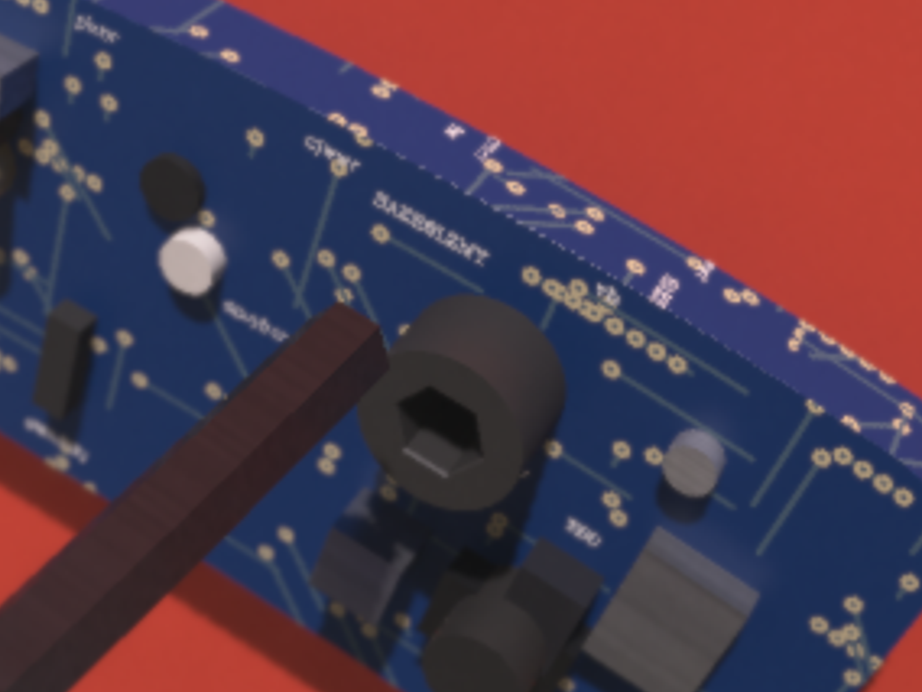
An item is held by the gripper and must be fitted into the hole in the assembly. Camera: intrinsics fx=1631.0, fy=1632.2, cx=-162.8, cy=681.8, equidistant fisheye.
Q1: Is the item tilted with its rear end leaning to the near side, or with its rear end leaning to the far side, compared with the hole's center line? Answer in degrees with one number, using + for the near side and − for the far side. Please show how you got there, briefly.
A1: Leading end at (353, 340)
20 mm back along its center line: (133, 552)
If it were straight, that would be at (156, 548)
The difference has a component of 19.9 px to the far side
At about 13.4 px/mm, that's 19.9 / 13.4 = 1.5 mm
Its rear end leans asin(1.5 / 20) = 4° that way, so its leading end points to the near side
Final answer: -4
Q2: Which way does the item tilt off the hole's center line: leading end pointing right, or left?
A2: right
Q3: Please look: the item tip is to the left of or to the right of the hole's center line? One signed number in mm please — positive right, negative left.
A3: -7.1
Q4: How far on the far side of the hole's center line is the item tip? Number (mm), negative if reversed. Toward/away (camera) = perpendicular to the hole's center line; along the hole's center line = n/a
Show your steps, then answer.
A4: Leading end at (353, 340), hole at (438, 432)
Gap along the axis ≈ 7.3 mm
Pushed straight in, it lands at (409, 279)
Its miss has a component of 95.0 px to the near side
Scale that way ≈ 12.91 px/mm
Offset = 95.0 / 12.91 = 7.4 mm
Final answer: -7.4
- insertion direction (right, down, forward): [0.65, -0.61, 0.46]
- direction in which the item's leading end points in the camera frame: [0.69, -0.61, 0.39]
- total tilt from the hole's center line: 5 deg
